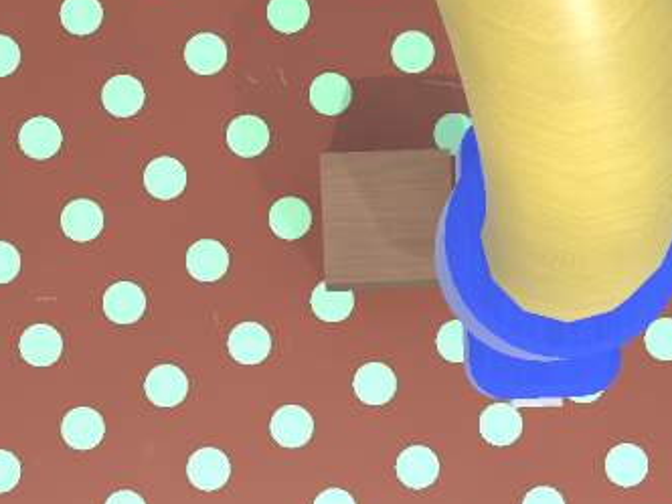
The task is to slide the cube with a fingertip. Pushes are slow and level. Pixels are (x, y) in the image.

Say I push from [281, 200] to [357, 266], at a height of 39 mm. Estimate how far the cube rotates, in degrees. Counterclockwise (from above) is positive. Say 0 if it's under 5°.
25
